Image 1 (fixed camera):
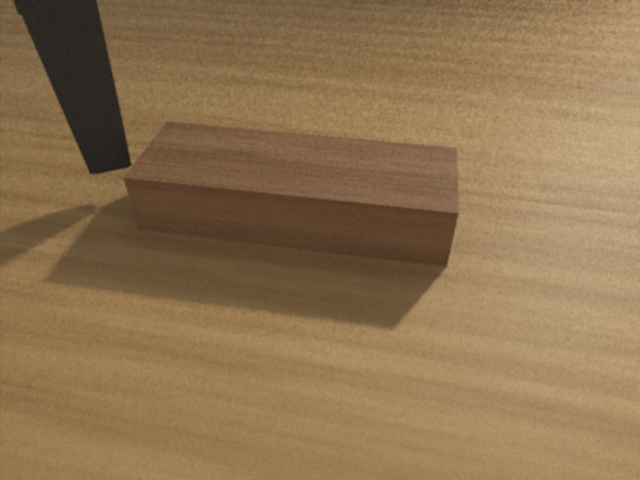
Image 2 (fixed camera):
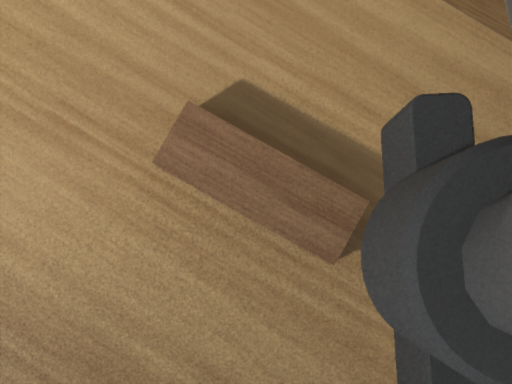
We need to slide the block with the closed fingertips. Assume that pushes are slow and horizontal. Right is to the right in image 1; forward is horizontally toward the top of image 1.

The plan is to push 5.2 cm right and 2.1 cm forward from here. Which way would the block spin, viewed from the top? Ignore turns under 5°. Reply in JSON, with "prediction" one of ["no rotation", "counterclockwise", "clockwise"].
{"prediction": "clockwise"}
